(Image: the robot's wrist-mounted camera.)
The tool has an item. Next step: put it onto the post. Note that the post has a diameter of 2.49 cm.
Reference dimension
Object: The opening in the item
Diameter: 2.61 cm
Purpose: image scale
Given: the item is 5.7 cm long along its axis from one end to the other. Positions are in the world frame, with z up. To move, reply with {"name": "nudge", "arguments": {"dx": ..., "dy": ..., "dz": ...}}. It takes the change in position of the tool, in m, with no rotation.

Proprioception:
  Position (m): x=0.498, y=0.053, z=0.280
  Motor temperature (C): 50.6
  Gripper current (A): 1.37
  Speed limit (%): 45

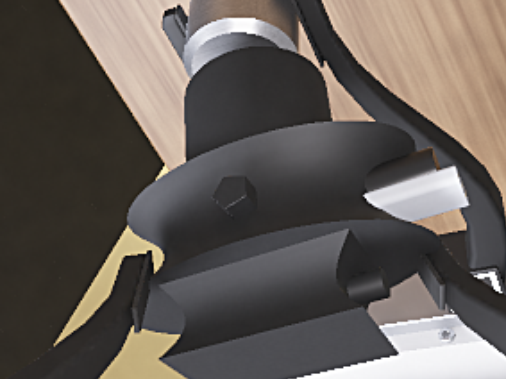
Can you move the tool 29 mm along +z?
{"name": "nudge", "arguments": {"dx": 0.000, "dy": 0.000, "dz": 0.029}}

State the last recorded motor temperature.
50.6 C
